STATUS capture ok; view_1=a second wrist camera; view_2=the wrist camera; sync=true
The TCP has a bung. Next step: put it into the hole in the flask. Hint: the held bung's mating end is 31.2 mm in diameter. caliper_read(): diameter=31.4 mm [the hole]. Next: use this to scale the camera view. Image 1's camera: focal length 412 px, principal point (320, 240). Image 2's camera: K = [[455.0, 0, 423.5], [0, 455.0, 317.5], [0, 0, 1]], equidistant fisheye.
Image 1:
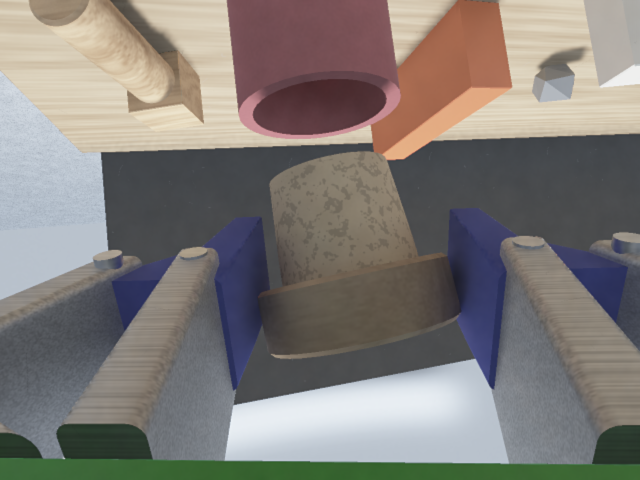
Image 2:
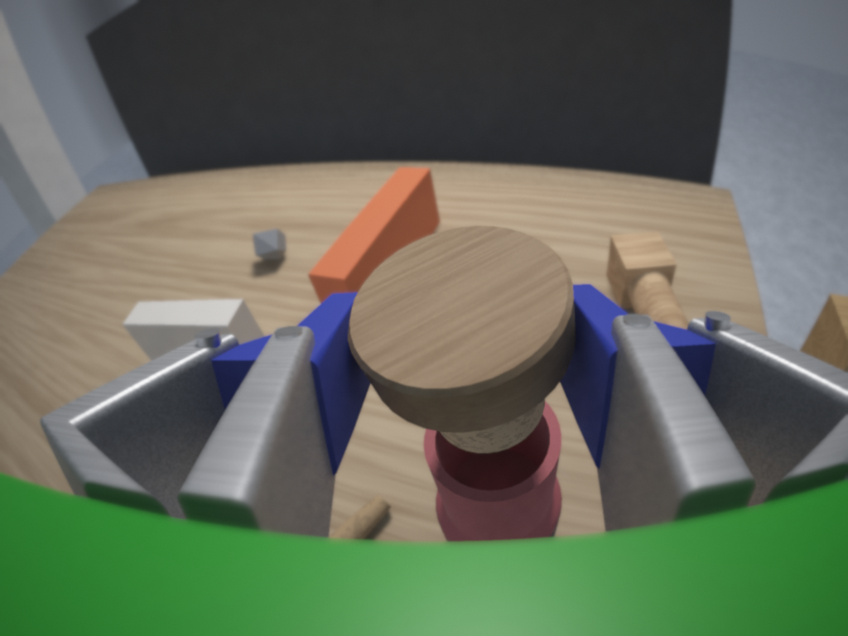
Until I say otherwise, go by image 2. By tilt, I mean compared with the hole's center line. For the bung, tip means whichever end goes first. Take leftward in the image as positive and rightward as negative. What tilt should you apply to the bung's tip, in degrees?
6°
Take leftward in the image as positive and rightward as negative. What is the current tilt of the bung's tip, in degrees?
-6°
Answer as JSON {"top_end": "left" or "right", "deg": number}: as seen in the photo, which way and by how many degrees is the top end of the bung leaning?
{"top_end": "left", "deg": 6}
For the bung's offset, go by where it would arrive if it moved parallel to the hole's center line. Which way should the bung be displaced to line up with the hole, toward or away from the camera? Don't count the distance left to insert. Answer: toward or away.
toward
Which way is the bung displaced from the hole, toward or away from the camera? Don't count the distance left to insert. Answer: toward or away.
away
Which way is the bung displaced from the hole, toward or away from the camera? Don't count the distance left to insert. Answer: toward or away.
away
